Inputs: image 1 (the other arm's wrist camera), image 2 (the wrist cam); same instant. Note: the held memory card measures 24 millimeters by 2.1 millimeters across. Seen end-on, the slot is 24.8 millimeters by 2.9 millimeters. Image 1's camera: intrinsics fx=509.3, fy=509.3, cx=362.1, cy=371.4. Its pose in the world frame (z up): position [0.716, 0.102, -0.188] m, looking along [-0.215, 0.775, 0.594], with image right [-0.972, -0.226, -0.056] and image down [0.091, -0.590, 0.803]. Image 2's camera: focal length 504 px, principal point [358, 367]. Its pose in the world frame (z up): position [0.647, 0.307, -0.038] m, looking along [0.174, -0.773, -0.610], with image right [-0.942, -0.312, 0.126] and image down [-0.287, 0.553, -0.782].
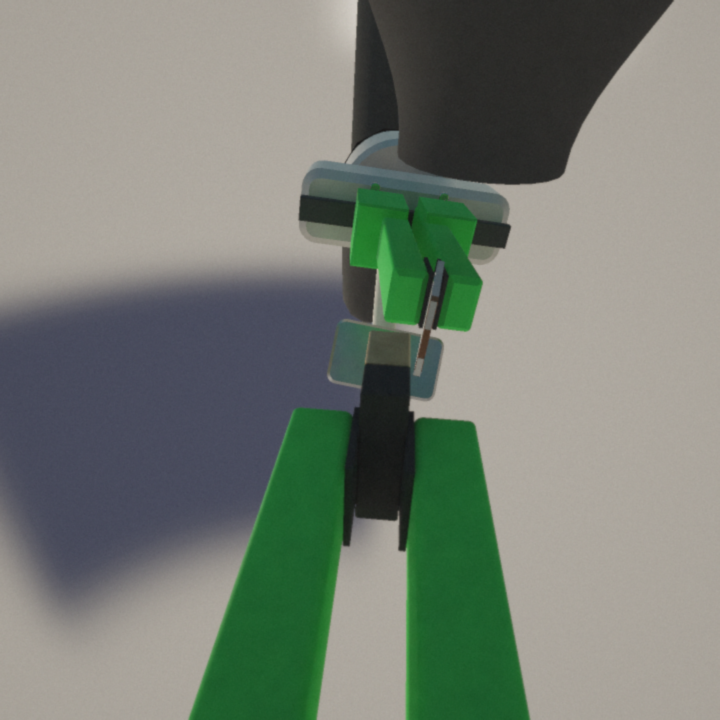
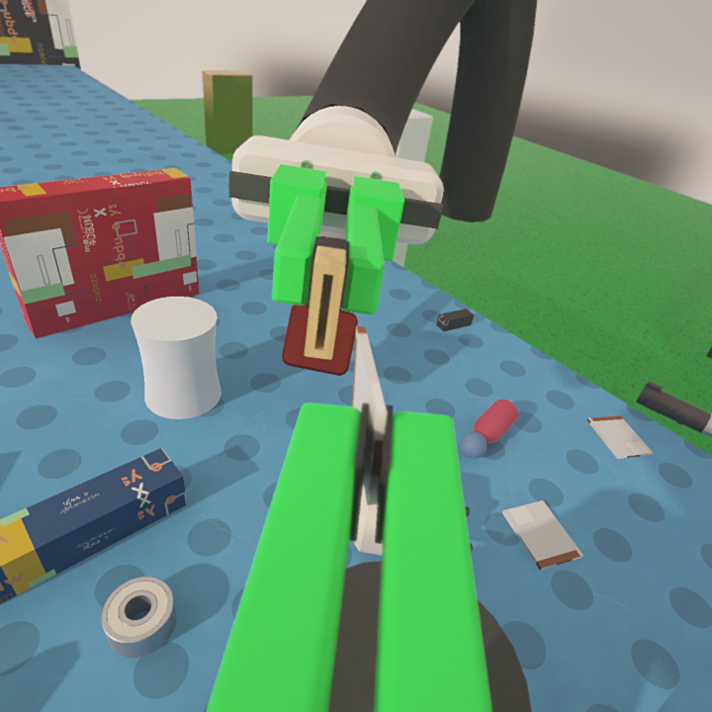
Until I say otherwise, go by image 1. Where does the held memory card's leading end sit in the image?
[425, 340]
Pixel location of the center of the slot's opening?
[385, 392]
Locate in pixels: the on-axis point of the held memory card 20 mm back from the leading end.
[430, 310]
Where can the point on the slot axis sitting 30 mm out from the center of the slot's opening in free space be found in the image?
[389, 333]
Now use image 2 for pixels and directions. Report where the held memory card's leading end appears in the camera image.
[357, 369]
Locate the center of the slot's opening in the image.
[323, 313]
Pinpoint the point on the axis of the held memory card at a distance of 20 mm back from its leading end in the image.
[368, 422]
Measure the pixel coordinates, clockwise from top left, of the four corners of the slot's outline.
[323, 273], [333, 275], [323, 350], [314, 349]
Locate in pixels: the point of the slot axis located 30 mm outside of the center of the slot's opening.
[317, 368]
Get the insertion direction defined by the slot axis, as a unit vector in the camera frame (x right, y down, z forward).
[-0.01, -0.54, 0.84]
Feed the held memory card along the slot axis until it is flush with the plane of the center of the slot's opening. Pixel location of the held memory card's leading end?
[357, 314]
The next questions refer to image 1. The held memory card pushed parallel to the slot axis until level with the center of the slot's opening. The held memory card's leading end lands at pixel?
[428, 400]
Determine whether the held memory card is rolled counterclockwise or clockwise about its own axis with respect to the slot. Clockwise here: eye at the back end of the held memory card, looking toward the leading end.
Counterclockwise
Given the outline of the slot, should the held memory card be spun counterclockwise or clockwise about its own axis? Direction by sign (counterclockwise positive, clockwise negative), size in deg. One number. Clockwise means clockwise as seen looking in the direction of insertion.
-6
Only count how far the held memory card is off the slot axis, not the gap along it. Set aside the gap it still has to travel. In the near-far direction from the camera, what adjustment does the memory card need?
Move it nearer the camera.
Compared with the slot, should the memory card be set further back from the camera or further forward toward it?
Further forward
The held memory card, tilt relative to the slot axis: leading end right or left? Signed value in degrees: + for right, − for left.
-6
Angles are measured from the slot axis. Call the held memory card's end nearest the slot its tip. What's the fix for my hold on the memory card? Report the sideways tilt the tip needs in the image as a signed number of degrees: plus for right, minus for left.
6°
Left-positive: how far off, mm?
-10 mm
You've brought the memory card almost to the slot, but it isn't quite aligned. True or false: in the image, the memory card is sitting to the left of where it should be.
False
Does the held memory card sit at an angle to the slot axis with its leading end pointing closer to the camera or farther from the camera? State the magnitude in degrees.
1 degree farther
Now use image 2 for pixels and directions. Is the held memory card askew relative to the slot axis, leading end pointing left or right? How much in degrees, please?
6 degrees left
